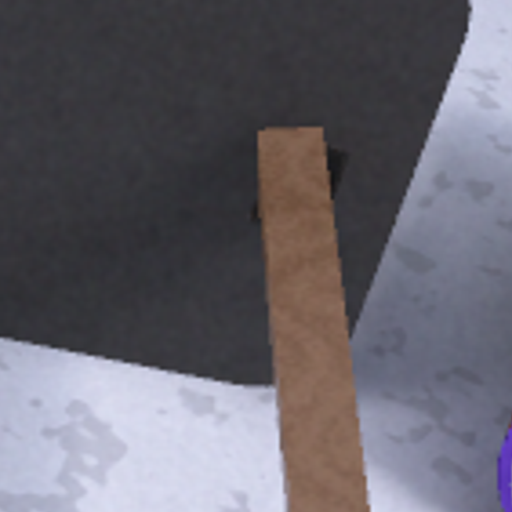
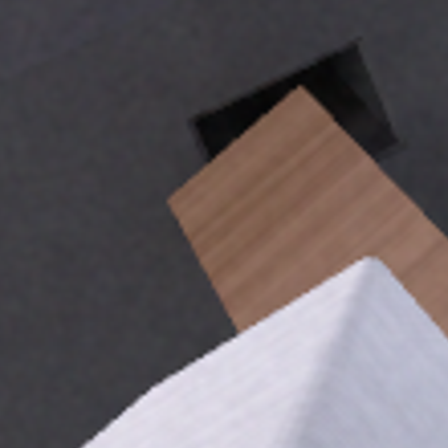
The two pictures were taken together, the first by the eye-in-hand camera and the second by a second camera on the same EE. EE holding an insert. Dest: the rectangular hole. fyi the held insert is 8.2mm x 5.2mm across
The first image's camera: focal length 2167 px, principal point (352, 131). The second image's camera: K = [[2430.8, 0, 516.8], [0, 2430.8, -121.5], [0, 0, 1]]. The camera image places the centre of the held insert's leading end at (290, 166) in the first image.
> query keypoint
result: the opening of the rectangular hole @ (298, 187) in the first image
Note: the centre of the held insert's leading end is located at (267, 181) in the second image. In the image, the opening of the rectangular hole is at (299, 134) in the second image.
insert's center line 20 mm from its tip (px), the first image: (308, 340)
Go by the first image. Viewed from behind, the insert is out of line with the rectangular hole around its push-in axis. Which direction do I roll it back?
Clockwise
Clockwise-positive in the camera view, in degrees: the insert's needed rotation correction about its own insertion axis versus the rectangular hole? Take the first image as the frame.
16°
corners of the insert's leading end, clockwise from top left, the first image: (256, 128), (322, 124), (322, 203), (259, 206)
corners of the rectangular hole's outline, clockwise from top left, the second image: (194, 123), (358, 45), (400, 144), (239, 223)
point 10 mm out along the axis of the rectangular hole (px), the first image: (296, 268)
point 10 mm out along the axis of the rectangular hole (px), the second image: (347, 198)
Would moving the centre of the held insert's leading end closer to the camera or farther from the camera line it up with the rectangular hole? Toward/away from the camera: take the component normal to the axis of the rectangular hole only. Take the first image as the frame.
farther
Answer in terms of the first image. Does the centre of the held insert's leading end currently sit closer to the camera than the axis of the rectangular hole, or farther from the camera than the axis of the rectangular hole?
closer
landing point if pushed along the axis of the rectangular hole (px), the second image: (265, 178)
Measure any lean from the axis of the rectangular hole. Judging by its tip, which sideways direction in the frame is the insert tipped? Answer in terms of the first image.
Left
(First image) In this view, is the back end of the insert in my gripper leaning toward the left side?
No
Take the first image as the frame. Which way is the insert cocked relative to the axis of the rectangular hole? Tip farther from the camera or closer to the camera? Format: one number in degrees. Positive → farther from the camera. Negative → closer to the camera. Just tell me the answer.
-1
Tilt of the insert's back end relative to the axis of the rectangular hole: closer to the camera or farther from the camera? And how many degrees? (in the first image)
1° farther
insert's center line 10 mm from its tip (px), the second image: (305, 231)
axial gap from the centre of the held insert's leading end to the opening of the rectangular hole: 0.0005 m
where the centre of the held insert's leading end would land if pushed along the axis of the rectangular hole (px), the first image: (290, 162)
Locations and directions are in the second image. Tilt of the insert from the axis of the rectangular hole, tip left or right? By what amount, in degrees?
2° right
